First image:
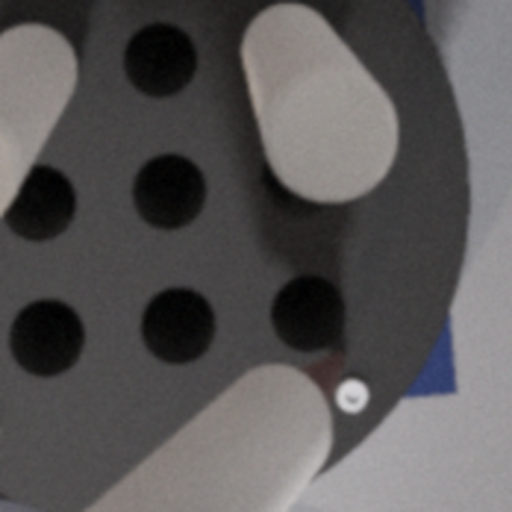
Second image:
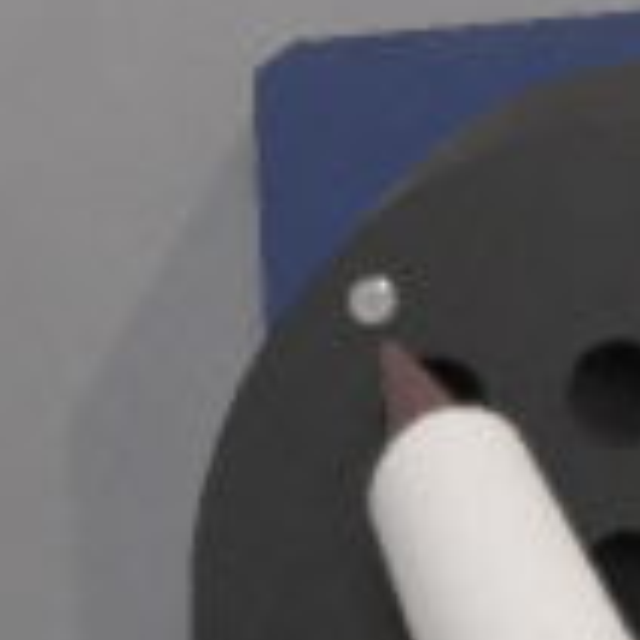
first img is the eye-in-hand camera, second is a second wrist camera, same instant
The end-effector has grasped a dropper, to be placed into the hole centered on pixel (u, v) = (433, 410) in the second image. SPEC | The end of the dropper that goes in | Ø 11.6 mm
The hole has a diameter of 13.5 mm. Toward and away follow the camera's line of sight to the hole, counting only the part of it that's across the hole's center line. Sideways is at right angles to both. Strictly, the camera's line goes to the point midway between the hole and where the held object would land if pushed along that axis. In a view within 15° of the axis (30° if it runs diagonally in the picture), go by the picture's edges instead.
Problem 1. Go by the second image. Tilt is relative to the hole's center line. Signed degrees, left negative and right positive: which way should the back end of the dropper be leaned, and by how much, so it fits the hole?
-20°
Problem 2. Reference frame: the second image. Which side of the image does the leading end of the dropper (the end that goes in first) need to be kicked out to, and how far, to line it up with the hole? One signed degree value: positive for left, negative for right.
-20°
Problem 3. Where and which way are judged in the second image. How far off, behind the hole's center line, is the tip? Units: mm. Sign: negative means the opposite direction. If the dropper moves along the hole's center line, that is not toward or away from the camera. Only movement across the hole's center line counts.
-4.1
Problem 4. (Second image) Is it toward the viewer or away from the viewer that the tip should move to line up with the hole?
away
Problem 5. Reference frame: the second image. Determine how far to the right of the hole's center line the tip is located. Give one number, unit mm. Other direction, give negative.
-8.5
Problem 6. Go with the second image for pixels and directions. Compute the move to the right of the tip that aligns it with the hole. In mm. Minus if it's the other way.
8.5
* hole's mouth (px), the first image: (308,313)
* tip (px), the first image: (339,359)
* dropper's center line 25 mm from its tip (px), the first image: (301,399)
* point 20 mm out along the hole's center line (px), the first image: (319,355)
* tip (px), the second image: (389,349)
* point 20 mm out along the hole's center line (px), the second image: (404,469)
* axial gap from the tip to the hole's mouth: 0.6 mm
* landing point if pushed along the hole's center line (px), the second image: (390,347)
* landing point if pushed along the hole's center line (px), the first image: (339,357)
